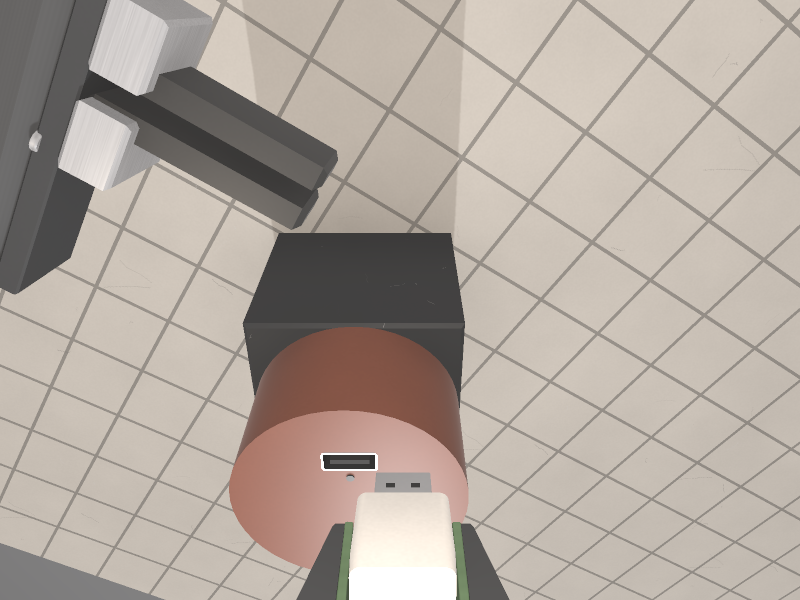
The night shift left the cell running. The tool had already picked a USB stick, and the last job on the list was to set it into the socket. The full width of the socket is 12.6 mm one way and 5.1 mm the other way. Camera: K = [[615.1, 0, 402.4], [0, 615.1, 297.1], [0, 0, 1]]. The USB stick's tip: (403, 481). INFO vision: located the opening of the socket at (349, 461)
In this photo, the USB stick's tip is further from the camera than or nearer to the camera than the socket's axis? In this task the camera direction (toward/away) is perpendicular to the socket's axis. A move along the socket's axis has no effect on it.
Nearer
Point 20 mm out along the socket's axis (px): (342, 532)
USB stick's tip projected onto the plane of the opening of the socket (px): (403, 447)
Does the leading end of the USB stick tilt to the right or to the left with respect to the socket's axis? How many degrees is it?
Right, 1 degree
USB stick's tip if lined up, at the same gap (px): (345, 496)
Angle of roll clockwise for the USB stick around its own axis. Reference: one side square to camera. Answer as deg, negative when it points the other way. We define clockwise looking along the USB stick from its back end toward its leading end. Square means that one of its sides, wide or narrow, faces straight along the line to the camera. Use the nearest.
0
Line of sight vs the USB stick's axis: 30 degrees
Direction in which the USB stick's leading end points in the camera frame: [0.00, -0.23, 0.97]
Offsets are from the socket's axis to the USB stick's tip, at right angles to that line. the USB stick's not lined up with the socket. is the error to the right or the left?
to the right
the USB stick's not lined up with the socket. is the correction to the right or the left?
to the left
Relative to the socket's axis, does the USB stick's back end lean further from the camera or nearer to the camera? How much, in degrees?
Nearer, 18 degrees
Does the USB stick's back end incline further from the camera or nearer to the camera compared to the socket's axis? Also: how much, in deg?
Nearer, 18 degrees
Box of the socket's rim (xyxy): [322, 454, 375, 469]
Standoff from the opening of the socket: 10.4 mm
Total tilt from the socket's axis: 18 degrees
